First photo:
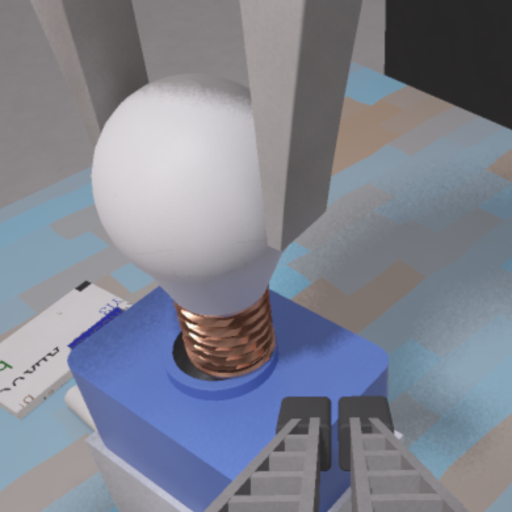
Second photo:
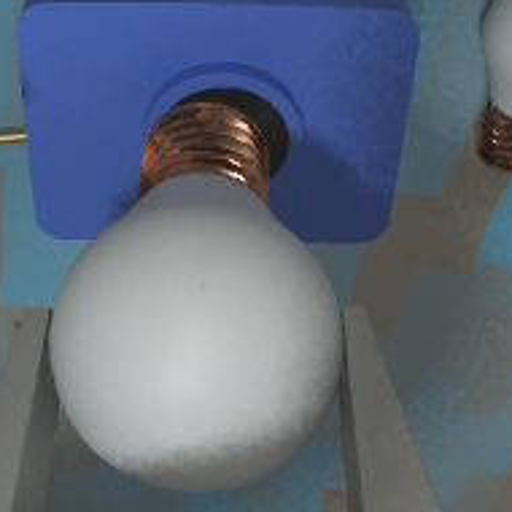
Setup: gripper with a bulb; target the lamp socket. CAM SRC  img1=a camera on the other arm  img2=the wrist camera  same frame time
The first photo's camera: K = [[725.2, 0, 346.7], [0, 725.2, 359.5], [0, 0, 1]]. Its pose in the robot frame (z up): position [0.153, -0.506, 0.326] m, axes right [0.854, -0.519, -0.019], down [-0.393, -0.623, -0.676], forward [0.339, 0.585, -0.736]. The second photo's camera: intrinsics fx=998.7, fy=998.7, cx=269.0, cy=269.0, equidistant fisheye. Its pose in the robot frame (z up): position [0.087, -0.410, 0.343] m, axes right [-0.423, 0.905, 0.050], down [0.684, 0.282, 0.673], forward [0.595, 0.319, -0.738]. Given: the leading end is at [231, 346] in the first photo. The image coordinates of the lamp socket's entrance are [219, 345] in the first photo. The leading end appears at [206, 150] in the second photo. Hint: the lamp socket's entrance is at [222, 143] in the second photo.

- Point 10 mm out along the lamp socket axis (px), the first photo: [214, 321]
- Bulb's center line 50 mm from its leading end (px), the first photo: [205, 205]
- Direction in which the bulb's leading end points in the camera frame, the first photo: [0.00, 0.65, 0.76]
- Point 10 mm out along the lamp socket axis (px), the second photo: [223, 172]
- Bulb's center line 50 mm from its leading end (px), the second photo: [197, 320]
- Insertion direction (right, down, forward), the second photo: [-0.05, -0.67, 0.74]
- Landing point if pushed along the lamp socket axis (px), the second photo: [206, 148]
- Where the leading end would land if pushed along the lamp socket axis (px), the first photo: [231, 347]

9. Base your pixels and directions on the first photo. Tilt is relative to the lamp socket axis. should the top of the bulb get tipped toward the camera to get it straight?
no

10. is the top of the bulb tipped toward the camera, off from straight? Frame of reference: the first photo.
yes

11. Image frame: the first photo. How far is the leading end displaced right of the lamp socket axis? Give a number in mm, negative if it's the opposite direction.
3

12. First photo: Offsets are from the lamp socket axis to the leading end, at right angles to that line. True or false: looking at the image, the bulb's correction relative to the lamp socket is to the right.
False

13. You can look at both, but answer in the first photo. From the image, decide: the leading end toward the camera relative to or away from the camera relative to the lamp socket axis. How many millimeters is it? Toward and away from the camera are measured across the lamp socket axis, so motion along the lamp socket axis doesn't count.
Toward, 2 mm

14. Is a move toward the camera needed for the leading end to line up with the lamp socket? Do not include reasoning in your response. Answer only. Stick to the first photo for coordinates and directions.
No

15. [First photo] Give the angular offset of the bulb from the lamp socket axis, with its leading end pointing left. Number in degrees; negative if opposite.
0.6
